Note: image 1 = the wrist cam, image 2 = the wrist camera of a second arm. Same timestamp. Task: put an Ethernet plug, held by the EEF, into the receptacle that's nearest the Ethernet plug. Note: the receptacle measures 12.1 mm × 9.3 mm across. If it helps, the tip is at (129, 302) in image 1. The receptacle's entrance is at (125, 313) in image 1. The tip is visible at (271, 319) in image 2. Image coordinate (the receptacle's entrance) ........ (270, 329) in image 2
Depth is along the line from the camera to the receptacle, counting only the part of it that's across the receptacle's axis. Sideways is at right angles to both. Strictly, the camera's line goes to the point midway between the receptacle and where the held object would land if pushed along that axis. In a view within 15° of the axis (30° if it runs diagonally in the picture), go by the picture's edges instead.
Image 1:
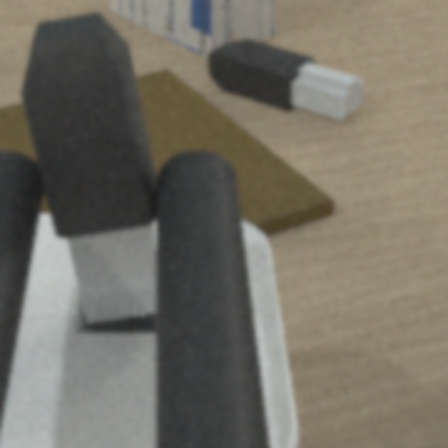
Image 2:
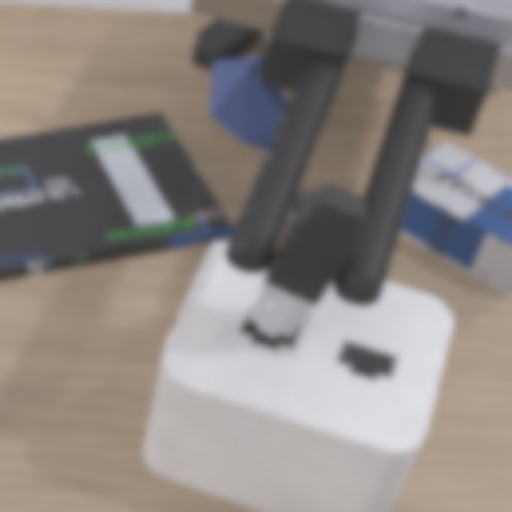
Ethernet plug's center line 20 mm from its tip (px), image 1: (101, 178)
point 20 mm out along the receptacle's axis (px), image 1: (124, 188)
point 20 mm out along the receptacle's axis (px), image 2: (287, 271)
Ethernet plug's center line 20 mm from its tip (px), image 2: (303, 266)
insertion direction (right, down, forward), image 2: [-0.02, 0.66, 0.75]
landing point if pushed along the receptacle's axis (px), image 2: (269, 326)
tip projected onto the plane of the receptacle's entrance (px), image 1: (129, 317)

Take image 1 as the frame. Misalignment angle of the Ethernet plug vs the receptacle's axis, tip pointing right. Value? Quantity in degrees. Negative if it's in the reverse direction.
+11

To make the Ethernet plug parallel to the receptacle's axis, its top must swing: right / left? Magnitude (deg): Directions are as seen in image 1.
right, 11°

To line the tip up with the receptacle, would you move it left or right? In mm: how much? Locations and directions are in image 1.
left, 0.5 mm
